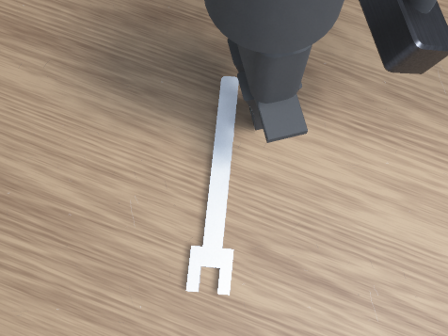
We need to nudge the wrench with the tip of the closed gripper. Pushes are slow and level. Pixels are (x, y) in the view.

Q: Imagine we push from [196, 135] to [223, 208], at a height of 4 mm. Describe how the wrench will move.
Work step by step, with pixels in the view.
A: In the view, it goes mostly down.
The center of mass is at [218, 189].
The push's line passes through the center of mass.
Pushing down, through the center of mass, slides it with almost no turn.
Answer: It slides along with almost no turn.
